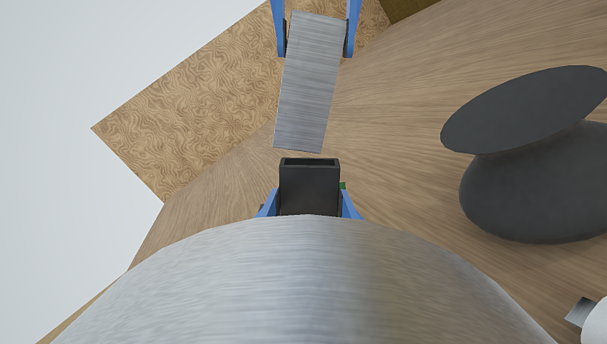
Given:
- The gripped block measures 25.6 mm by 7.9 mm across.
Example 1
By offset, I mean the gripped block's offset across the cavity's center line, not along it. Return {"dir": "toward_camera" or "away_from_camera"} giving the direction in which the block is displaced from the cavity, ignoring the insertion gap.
{"dir": "toward_camera"}

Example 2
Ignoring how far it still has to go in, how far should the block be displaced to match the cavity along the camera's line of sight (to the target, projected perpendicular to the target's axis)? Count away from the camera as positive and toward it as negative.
+2.6 mm

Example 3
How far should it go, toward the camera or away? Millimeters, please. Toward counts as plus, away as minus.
-2.6 mm

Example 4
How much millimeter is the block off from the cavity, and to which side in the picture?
7.3 mm to the left

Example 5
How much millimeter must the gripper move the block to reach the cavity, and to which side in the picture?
7.3 mm to the right

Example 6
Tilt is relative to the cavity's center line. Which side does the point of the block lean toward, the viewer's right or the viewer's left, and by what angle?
The viewer's left, 10°

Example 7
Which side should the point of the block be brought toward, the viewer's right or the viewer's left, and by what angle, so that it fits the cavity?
The viewer's right, 10°
